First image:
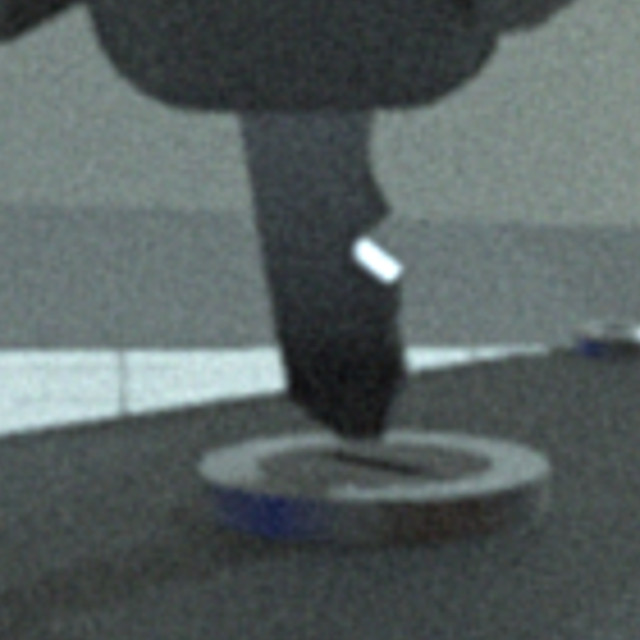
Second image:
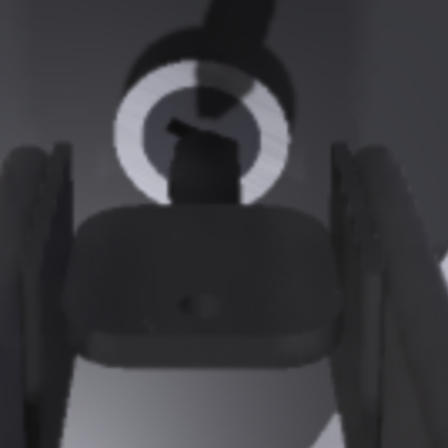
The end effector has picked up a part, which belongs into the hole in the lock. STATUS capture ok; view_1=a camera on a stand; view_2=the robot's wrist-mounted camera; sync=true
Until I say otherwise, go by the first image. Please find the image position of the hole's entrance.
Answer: (375, 464)
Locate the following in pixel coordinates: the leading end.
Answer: (365, 436)
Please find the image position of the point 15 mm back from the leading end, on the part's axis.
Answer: (328, 204)
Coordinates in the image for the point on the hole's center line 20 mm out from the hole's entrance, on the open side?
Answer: (364, 147)
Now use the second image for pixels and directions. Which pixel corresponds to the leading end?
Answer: (201, 139)
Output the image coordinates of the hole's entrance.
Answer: (201, 139)
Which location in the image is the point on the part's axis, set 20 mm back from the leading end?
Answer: (201, 213)
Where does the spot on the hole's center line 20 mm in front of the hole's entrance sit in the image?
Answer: (188, 236)
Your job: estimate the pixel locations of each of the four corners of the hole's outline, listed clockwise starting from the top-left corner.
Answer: (172, 116), (238, 147), (229, 162), (164, 130)
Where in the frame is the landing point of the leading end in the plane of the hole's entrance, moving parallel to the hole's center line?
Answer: (202, 130)
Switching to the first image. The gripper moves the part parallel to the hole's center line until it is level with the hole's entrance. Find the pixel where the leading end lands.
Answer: (366, 467)
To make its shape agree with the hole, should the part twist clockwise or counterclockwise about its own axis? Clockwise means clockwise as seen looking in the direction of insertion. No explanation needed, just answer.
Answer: Clockwise
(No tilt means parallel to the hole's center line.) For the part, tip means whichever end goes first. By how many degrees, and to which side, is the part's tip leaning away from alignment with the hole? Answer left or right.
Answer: 6.7 degrees, right
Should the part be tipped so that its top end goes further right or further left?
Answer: right
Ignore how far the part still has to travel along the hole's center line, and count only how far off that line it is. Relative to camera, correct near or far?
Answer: Far
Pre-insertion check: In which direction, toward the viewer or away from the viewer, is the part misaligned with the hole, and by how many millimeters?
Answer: Toward the viewer, 1 mm
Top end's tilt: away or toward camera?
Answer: toward
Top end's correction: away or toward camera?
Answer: away
